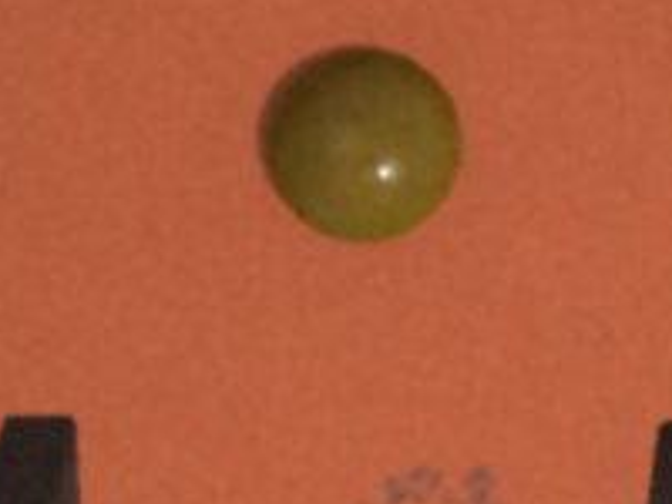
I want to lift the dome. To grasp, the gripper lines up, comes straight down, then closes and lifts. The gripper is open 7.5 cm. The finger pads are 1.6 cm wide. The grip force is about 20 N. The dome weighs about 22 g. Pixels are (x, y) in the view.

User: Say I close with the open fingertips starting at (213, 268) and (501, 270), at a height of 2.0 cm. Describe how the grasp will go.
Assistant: The fingers miss it, and close on air.
